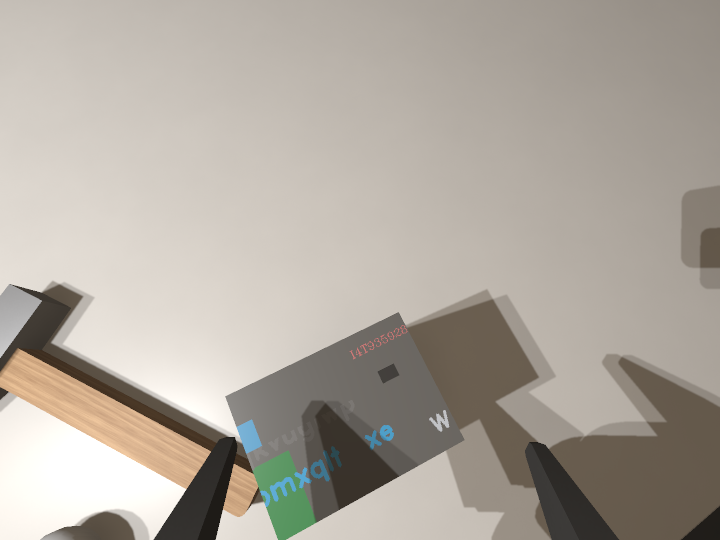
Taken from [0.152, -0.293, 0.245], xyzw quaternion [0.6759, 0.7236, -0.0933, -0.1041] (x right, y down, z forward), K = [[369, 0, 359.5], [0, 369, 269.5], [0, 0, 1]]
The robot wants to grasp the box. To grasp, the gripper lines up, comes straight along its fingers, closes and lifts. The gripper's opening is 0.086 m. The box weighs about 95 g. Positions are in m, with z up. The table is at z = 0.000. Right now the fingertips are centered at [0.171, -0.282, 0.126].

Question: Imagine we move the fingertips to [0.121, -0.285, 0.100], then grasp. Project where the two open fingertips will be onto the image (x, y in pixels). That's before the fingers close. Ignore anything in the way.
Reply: [268, 293] and [482, 298]

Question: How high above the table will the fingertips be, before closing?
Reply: 0.100 m

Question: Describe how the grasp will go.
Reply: The fingers miss it, and close on air.

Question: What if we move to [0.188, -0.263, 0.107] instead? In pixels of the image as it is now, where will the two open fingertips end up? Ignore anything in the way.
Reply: [303, 489] and [560, 492]

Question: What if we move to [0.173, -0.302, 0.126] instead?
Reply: [169, 443] and [462, 448]

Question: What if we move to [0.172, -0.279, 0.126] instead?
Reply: [247, 443] and [538, 448]

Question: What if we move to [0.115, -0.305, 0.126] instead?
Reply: [195, 255] and [450, 261]
